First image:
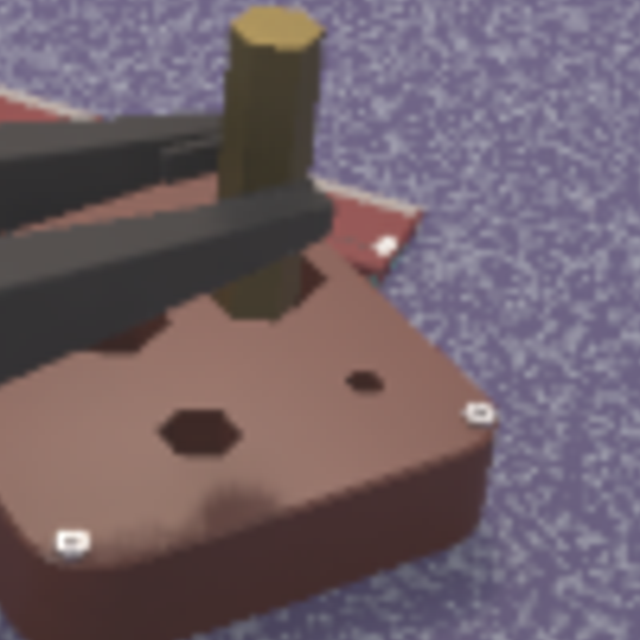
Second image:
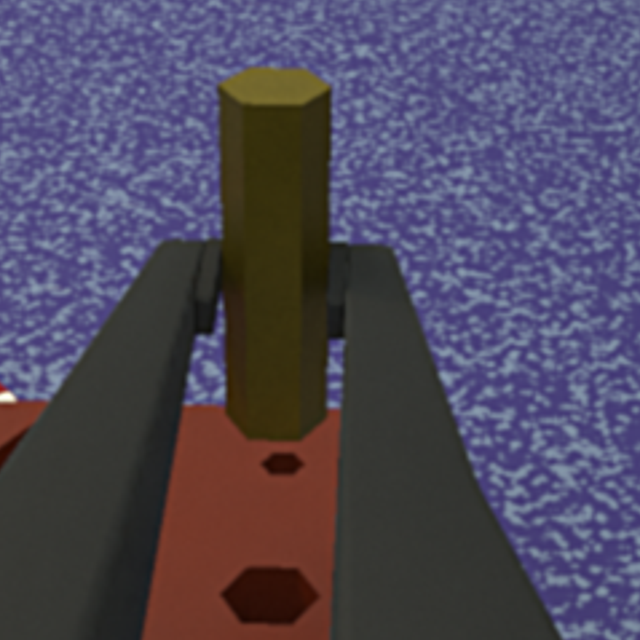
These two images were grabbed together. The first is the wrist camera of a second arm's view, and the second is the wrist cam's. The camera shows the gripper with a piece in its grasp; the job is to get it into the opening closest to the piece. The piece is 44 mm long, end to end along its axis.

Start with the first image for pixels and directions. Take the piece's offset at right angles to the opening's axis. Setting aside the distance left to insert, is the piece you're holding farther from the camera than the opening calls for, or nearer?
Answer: Farther

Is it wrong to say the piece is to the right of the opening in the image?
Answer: No
